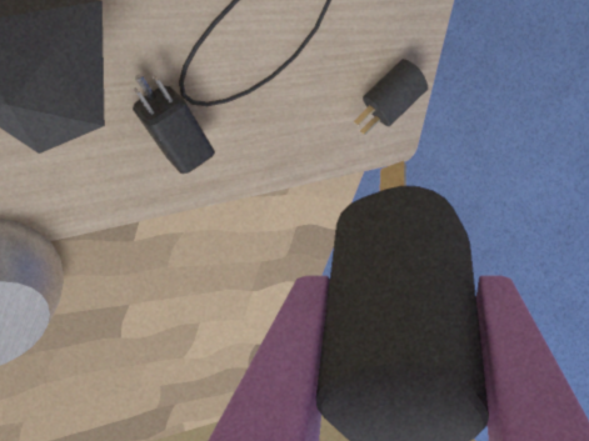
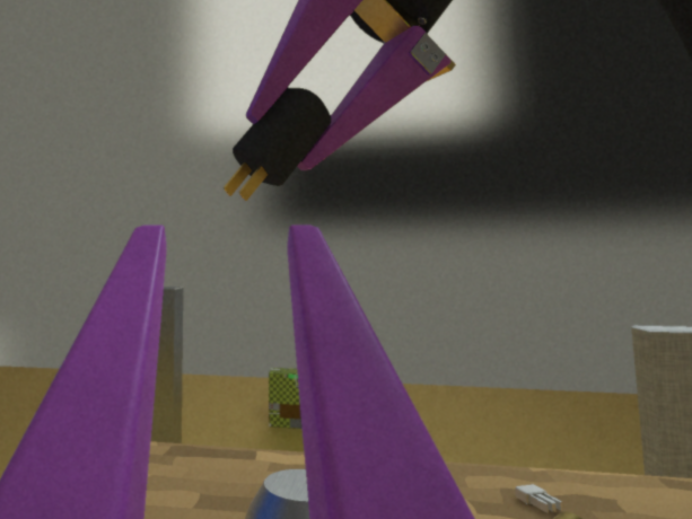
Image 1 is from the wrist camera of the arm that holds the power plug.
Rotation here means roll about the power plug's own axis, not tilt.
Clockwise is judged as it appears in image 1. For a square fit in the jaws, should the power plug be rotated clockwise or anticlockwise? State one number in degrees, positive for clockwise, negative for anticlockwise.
+25
